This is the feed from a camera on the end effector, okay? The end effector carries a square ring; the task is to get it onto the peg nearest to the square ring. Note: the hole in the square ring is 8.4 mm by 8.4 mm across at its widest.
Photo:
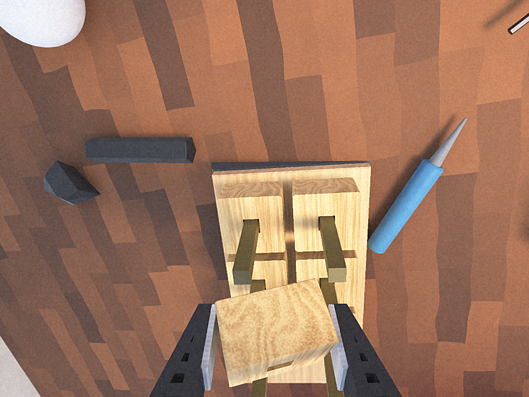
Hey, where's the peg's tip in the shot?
[241, 277]
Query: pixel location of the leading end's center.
[264, 306]
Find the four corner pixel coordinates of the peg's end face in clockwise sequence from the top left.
[232, 271], [249, 270], [250, 284], [234, 284]
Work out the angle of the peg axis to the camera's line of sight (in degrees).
39 degrees
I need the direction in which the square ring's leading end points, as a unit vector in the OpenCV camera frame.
[-0.25, -0.79, 0.55]
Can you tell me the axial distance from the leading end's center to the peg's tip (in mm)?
19.0 mm
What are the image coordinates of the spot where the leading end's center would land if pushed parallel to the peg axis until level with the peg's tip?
[267, 272]
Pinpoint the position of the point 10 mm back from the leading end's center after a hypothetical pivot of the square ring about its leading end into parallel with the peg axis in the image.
[262, 328]
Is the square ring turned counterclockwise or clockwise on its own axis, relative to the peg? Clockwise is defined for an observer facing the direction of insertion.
Clockwise
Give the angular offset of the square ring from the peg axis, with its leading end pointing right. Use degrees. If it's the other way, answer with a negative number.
-21
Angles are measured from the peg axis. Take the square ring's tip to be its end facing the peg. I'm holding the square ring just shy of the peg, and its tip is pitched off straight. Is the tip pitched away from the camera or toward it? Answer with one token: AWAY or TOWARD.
TOWARD
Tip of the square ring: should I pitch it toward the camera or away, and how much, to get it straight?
Away, 28°
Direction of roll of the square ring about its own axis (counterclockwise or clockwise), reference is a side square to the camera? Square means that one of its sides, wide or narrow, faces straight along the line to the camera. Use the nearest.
Clockwise
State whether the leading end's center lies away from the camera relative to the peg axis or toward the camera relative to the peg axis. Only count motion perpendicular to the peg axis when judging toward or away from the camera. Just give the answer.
Toward
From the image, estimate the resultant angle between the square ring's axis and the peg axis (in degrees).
35 degrees
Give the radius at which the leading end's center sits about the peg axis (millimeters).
11.0 mm
